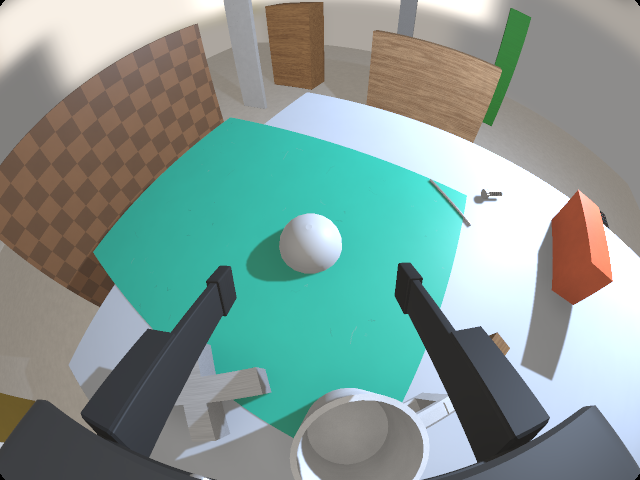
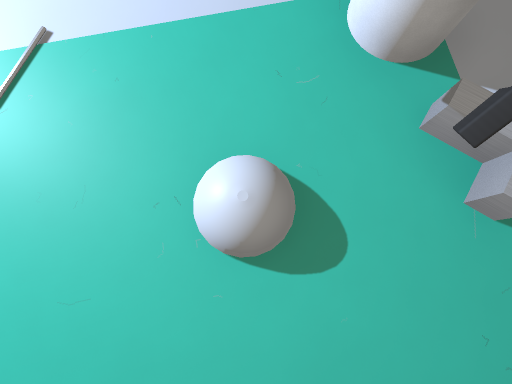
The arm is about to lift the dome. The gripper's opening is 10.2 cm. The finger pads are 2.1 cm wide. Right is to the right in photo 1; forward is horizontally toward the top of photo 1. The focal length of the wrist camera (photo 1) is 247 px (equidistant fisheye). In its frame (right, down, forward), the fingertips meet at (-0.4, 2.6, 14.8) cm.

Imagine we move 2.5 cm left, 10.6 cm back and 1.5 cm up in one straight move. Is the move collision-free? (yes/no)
no
